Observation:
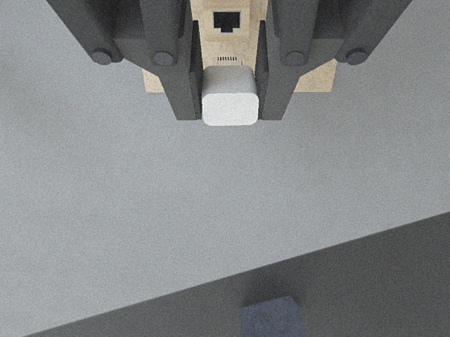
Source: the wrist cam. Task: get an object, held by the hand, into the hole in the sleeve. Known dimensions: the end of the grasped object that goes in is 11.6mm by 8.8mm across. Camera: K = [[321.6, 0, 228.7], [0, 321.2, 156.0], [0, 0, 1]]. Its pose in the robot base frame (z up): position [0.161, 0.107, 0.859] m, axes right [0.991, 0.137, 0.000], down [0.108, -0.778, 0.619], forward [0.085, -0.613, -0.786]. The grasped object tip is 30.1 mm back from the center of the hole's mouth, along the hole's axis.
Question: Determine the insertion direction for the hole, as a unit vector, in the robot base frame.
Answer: [0.00, 0.00, -1.00]
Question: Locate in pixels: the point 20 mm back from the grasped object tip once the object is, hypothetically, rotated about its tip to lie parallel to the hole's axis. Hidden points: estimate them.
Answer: (226, 86)
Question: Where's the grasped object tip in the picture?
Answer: (226, 64)
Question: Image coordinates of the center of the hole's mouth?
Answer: (226, 19)
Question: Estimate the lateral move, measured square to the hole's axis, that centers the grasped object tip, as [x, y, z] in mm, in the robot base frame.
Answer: [-1.5, 8.9, 0.0]
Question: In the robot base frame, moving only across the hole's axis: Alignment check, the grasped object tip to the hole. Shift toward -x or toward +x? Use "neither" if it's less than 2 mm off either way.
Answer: neither
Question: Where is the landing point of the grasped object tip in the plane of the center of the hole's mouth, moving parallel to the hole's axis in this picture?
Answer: (227, 39)
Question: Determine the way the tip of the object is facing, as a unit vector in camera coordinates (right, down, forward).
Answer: [-0.04, -0.62, 0.78]
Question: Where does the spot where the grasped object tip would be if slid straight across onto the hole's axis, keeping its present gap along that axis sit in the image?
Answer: (226, 42)
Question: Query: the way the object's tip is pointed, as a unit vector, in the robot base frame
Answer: [-0.04, 0.00, -1.00]
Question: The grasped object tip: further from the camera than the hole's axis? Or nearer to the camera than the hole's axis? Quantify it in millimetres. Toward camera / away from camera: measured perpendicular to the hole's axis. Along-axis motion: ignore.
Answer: 9.0 mm further
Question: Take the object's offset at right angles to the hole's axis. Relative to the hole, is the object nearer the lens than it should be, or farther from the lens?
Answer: Farther
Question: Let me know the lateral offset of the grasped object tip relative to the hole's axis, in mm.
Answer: 9.0
